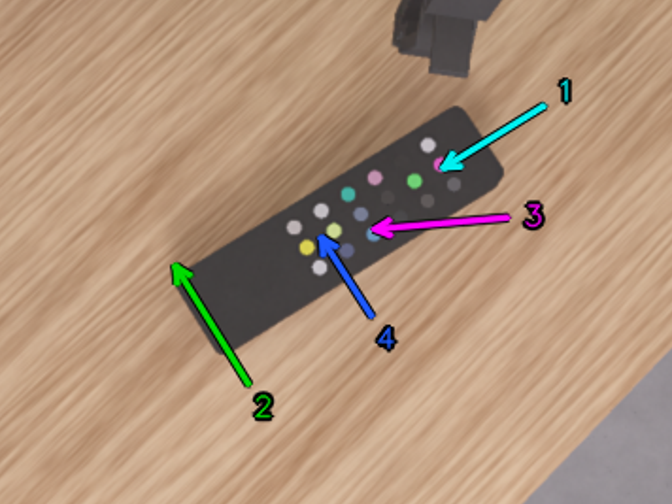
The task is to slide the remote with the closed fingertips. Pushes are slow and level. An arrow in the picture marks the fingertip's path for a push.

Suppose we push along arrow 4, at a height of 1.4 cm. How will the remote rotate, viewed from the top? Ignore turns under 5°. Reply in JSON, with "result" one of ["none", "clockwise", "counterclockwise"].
{"result": "clockwise"}
